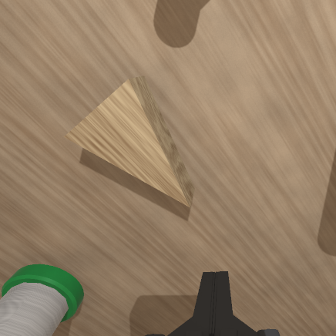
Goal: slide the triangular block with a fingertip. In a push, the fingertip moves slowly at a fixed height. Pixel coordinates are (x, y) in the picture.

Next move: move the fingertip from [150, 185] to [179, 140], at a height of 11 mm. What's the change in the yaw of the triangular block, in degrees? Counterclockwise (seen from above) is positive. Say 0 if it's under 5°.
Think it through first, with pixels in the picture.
In the picture, it goes mostly up.
The center of mass is at [138, 139].
The push's line passes right of the center of mass.
Pushing up, right of the center of mass, turns it counterclockwise.
Answer: 48
